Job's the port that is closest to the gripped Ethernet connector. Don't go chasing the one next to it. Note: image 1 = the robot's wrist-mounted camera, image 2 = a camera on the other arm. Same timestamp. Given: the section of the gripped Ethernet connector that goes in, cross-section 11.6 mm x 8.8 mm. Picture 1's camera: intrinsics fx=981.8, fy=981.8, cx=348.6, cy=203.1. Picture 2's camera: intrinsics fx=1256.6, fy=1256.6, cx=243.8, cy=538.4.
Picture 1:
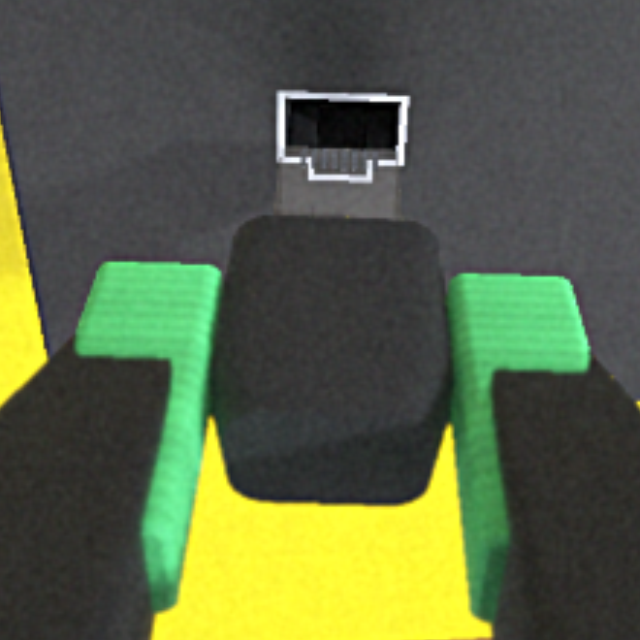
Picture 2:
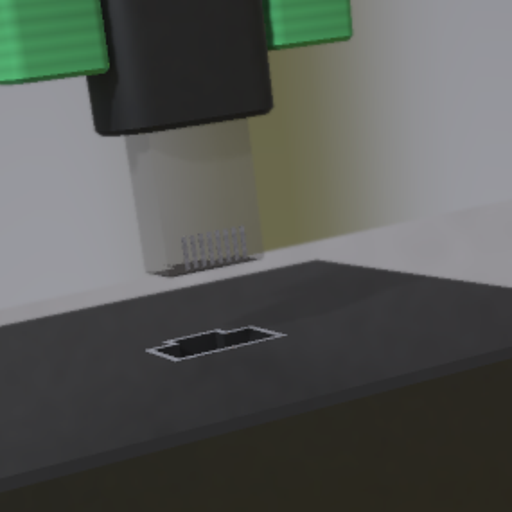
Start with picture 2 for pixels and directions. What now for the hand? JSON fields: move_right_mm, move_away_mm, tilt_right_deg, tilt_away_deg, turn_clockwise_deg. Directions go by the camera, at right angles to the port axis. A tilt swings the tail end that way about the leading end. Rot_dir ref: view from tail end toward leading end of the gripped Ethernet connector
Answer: {"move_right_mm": 0.0, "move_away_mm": -0.3, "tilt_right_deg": 0, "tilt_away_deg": 0, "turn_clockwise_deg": 0}
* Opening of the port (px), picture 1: (341, 129)
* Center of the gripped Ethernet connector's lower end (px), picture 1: (339, 175)
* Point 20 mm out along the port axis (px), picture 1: (338, 241)
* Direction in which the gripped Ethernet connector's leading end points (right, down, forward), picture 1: [0.01, -0.57, 0.82]
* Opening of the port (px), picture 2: (214, 343)
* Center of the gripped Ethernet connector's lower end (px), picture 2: (204, 266)
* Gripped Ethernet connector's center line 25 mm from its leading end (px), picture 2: (171, 24)
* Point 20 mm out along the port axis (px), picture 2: (189, 160)
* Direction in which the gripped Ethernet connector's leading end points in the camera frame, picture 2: [0.13, 0.93, 0.35]
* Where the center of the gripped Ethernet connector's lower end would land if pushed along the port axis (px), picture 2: (215, 342)
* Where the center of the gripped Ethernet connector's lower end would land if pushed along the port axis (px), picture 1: (340, 131)
